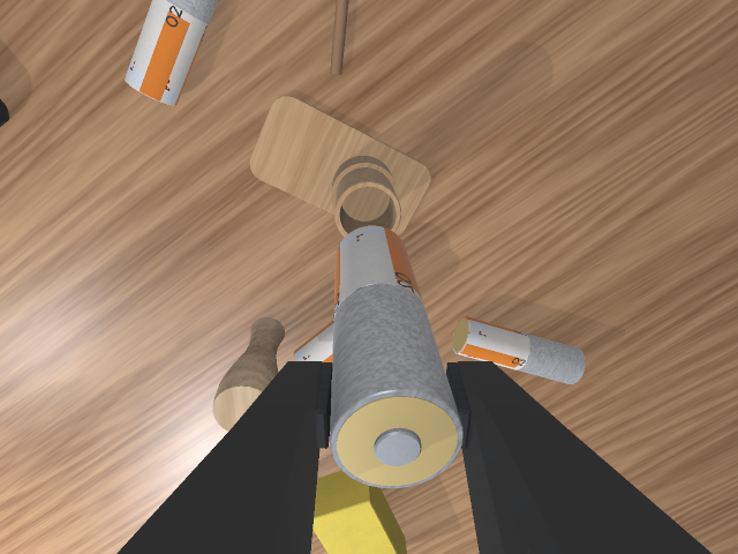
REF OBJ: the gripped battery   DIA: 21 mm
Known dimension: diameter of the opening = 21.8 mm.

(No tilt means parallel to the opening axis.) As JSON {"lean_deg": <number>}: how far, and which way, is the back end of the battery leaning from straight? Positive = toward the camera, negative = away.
{"lean_deg": -3}

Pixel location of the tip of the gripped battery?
(371, 259)

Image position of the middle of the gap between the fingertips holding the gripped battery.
(389, 378)

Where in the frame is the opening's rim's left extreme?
(340, 219)

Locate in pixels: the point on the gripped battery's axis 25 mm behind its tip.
(377, 301)

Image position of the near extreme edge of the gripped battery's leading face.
(365, 225)

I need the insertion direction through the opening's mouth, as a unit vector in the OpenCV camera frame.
[-0.05, -0.40, 0.92]

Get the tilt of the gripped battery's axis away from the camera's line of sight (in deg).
25

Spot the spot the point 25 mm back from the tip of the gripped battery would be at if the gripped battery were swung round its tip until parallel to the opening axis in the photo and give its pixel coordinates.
(377, 296)

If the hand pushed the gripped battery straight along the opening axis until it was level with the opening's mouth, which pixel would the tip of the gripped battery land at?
(365, 216)
